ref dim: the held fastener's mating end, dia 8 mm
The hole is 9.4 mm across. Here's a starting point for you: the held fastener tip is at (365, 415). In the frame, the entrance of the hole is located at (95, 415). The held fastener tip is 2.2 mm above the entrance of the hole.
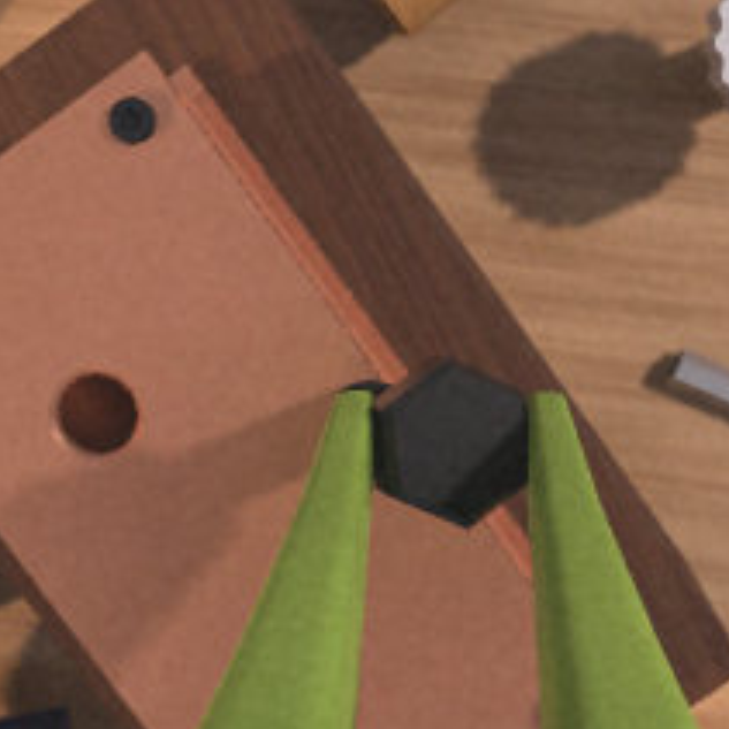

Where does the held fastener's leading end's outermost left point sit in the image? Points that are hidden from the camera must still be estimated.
(331, 415)

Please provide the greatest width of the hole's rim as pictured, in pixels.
84 px

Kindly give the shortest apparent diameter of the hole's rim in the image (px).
81 px

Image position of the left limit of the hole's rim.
(53, 415)

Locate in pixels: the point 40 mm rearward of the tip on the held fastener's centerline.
(454, 442)

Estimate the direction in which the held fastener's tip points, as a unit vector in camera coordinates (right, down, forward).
[-0.24, 0.01, 0.97]

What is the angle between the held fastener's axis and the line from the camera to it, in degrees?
11°

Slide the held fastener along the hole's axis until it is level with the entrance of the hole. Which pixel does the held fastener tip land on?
(366, 411)

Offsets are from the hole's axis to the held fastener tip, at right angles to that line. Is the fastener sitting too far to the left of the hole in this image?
No

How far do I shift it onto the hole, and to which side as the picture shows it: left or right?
30.6 mm to the left

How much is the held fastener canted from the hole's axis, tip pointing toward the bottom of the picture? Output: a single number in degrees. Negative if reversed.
7
